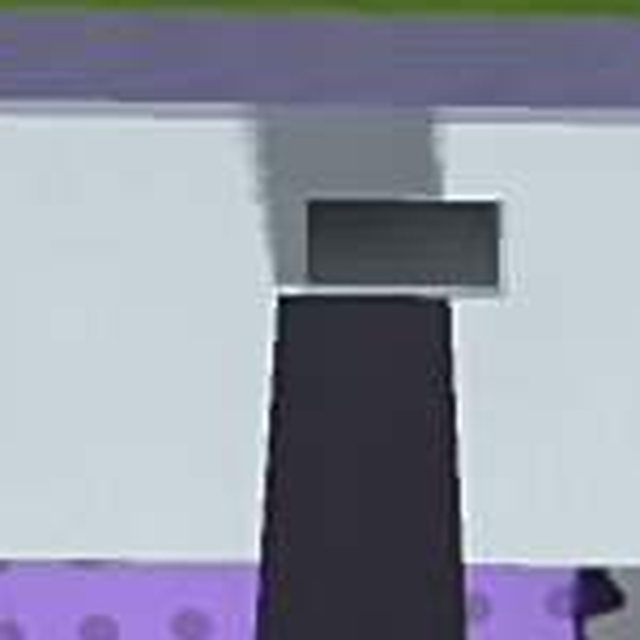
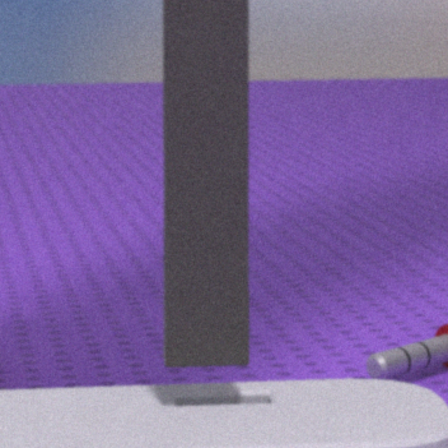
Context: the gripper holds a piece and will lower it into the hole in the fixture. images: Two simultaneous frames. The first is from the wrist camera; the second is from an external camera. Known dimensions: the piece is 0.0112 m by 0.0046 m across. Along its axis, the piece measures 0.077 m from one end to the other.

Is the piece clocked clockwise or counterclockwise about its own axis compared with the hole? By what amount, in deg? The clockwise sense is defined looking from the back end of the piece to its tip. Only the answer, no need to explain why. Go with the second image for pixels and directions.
0 deg
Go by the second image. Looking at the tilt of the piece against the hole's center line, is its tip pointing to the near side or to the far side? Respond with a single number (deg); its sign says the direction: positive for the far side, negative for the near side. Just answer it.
0
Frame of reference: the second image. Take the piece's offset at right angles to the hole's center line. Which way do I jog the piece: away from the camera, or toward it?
away
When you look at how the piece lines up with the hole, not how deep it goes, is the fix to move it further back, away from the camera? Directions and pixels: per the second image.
Yes
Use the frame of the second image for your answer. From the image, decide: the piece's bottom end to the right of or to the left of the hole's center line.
left
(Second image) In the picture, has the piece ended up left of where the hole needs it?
Yes
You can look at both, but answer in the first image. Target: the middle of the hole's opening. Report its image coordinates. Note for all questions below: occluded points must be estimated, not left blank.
(404,246)
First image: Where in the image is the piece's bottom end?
(363,325)
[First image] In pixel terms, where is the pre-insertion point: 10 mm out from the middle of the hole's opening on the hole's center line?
(405,314)
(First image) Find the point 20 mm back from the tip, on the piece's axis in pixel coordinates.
(362,477)
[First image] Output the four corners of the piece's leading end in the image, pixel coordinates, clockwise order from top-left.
(277,291), (450,294), (448,358), (278,356)
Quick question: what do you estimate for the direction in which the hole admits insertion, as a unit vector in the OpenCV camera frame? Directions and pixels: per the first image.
[-0.02, -0.61, 0.79]
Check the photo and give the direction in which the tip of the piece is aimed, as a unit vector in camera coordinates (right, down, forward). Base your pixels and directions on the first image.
[-0.02, -0.61, 0.79]
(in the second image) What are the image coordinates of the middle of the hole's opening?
(224,398)
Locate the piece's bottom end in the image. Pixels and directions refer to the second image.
(206,363)
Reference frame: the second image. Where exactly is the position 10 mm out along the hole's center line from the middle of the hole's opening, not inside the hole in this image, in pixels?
(223,324)
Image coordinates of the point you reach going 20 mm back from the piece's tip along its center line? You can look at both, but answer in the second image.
(205,214)
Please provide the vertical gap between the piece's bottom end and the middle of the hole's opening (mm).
5.5
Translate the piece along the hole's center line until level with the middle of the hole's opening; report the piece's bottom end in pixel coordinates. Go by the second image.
(206,404)
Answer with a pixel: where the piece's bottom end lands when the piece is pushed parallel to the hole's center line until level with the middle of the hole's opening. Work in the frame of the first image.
(364,288)
